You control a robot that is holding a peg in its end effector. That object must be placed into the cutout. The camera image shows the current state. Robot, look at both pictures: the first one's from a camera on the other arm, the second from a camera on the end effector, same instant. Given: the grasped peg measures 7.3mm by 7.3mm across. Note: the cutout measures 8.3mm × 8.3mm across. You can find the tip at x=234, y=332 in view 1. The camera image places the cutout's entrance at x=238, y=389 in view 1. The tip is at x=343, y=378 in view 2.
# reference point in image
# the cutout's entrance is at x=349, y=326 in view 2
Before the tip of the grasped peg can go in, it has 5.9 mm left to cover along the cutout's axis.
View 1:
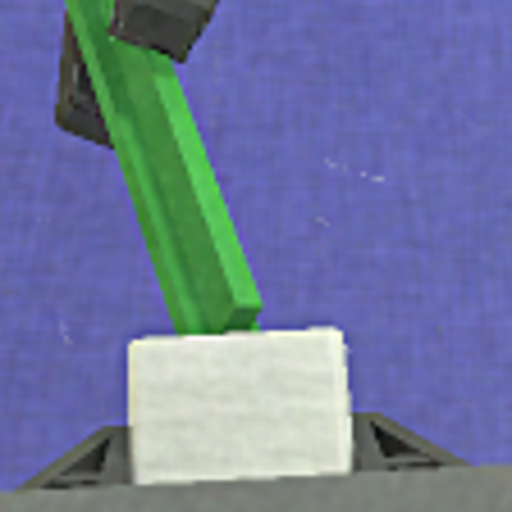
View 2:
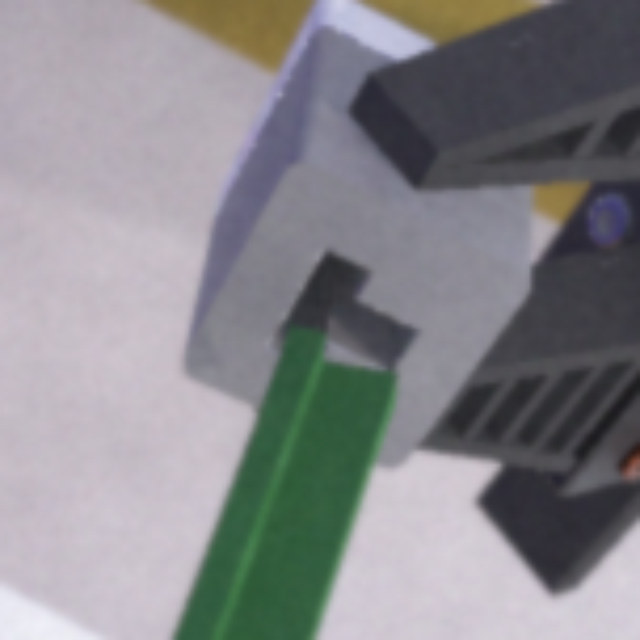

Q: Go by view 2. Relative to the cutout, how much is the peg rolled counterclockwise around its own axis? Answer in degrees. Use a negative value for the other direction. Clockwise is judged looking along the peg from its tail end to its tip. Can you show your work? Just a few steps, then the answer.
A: Across its tip, its midline runs from x=289, y=368 to x=397, y=387
Matched to the cutout, that would run from x=295, y=352 to x=391, y=404
So it's rolled about 25° counterclockwise
=> 25

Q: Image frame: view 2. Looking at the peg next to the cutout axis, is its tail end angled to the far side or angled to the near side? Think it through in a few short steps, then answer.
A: If it were straight, the peg would be seen about 35° from end-on
It's seen about 46° from end-on
Its tail end leans 46 - 35 = 11° to the far side, so its tip points to the near side
=> Far side

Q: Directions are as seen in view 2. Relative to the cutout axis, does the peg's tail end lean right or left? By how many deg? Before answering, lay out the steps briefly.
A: Tip at x=343, y=378
20 mm back along its center line: x=259, y=612
If it were straight, that would be at x=318, y=580
The difference has a component of 55.4 px left
At about 16.86 px/mm, that's 55.4 / 16.86 = 3.3 mm
Its tail end leans asin(3.3 / 20) = 9° that way, so its tip points right
=> 9° left
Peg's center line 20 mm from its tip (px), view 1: x=178, y=175
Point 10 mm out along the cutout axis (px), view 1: x=232, y=294
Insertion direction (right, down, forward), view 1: [0.05, 0.89, -0.46]
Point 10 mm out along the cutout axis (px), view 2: x=338, y=415
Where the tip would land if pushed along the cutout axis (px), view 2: x=349, y=327
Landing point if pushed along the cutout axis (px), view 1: x=237, y=389

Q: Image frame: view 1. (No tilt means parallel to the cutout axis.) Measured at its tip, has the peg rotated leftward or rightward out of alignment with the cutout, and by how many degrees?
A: Rightward, 13°

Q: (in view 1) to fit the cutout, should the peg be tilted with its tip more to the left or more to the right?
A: left

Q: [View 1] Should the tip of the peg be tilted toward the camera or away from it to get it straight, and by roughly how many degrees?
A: Away from the camera, 5°
